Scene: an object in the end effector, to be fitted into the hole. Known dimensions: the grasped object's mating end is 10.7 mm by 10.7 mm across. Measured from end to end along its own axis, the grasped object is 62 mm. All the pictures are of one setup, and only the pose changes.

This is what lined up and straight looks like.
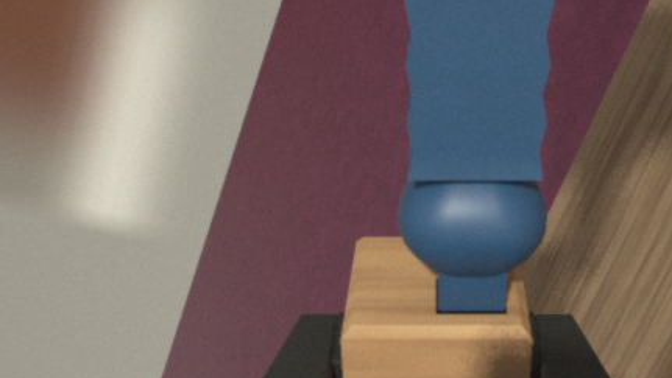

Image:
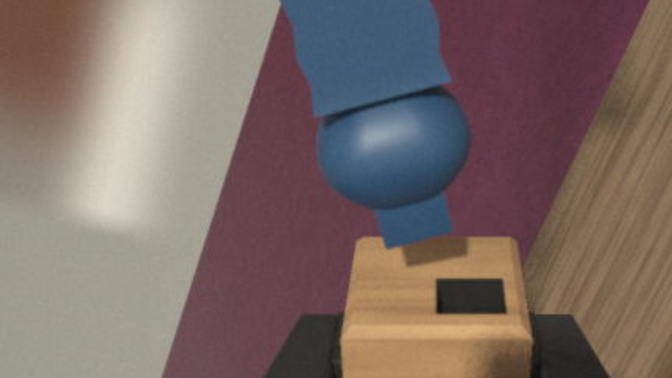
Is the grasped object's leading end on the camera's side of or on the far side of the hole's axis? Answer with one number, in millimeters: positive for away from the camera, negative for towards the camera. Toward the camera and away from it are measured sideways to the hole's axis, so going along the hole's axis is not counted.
-0.1

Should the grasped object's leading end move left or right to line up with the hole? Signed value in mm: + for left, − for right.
-9.0

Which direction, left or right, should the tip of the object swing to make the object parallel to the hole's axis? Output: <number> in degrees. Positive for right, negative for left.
-12.4
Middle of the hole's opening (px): (470, 295)
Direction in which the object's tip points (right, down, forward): [0.22, 0.83, 0.51]

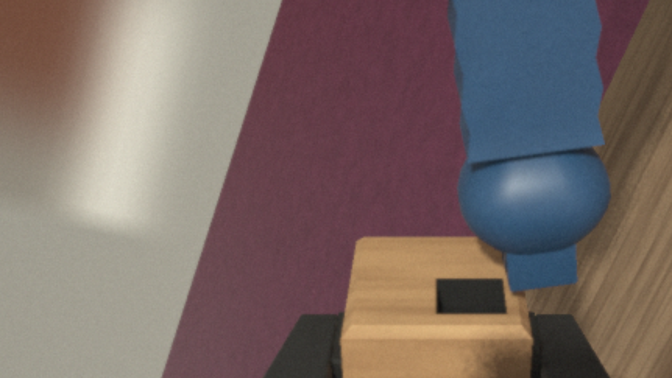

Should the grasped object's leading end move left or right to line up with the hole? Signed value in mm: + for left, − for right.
+11.0

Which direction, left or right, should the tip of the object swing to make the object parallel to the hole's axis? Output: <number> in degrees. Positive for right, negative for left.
-6.9
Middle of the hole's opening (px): (470, 295)
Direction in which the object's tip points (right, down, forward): [0.12, 0.85, 0.52]
